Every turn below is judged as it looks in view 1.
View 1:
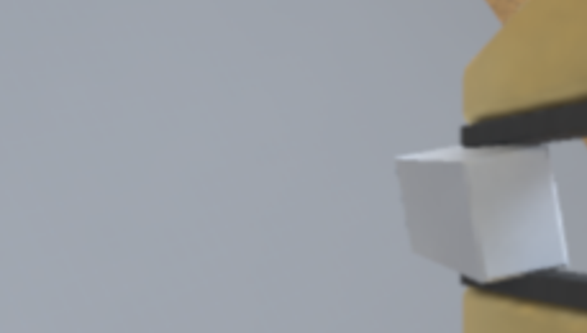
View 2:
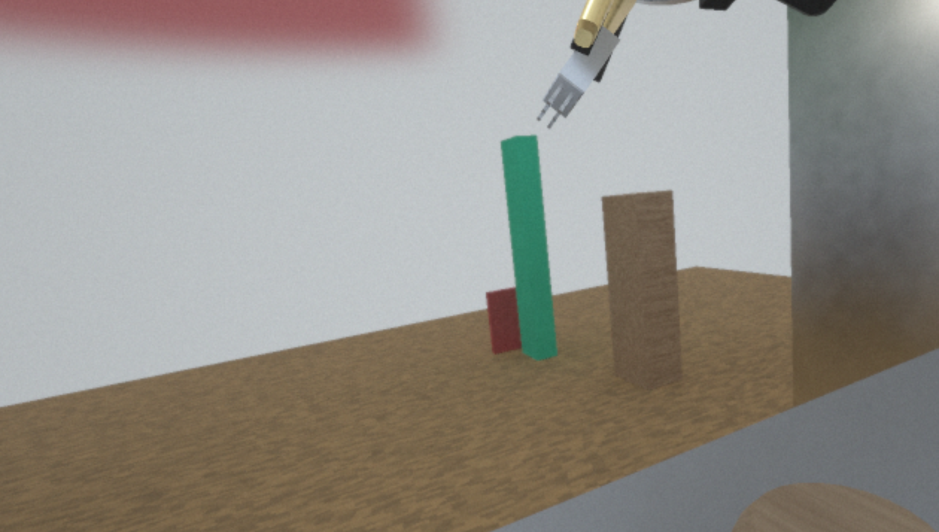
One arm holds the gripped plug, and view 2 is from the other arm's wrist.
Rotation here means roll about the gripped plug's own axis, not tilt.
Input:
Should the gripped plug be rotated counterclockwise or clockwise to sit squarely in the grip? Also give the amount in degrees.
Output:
Clockwise, 11 degrees
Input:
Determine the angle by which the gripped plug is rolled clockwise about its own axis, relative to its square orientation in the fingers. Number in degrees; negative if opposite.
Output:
-11
